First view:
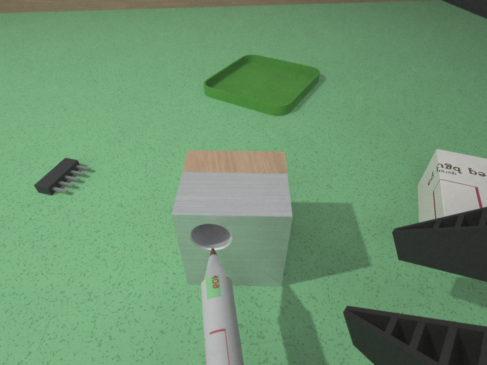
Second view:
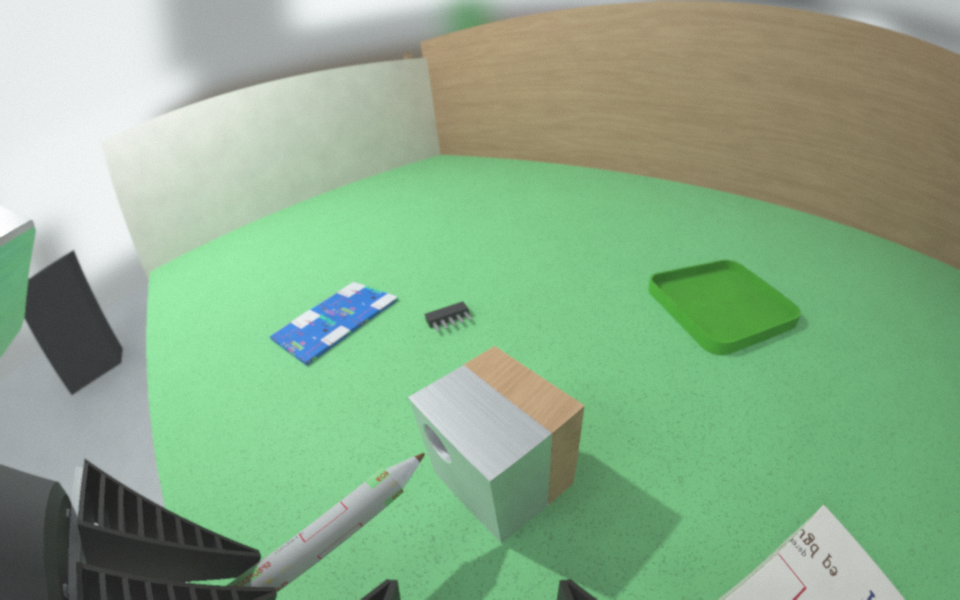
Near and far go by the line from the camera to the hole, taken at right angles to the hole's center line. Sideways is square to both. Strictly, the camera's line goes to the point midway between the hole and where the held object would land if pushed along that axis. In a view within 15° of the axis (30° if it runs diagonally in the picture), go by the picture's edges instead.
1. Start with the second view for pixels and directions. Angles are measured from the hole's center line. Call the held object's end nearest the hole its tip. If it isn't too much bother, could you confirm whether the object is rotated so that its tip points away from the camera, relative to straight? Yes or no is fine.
Yes

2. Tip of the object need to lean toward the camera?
Yes

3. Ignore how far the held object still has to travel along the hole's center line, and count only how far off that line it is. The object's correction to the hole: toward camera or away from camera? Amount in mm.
Away from camera, 1.9 mm.

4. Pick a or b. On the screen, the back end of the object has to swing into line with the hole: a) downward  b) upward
b

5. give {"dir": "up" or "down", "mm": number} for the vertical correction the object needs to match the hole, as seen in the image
{"dir": "up", "mm": 0.9}
